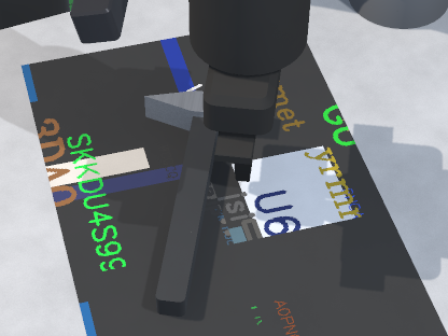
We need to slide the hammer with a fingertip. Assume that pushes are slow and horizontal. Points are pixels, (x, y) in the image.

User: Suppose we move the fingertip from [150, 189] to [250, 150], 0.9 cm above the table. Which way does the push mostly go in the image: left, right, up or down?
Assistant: right

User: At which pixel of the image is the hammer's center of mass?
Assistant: [209, 123]

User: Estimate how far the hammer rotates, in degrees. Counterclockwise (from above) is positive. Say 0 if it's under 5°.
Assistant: 60
